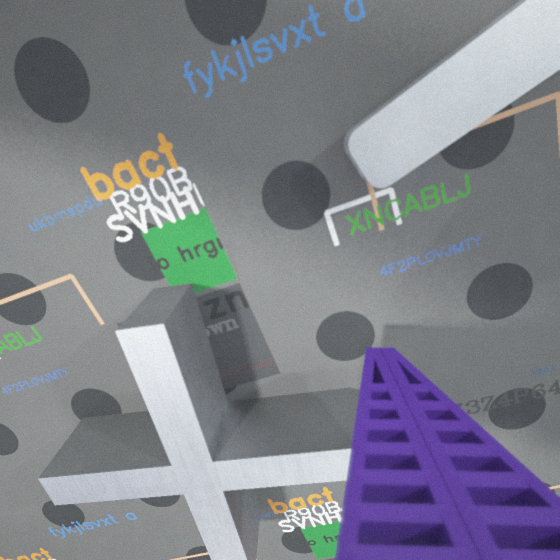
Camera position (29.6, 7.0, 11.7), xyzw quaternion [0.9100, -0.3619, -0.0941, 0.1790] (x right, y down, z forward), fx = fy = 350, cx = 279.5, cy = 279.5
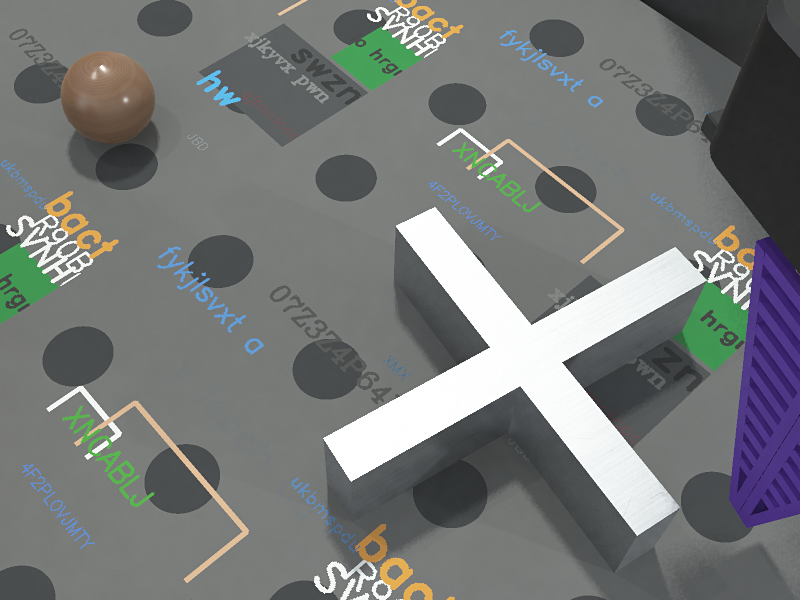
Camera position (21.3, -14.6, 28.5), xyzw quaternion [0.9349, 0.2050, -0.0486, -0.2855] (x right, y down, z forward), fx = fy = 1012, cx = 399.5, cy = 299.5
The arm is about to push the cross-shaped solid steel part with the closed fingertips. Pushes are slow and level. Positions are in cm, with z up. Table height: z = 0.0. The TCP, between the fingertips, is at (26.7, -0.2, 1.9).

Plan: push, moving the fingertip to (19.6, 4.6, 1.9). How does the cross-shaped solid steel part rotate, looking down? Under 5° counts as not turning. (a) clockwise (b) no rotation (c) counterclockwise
c
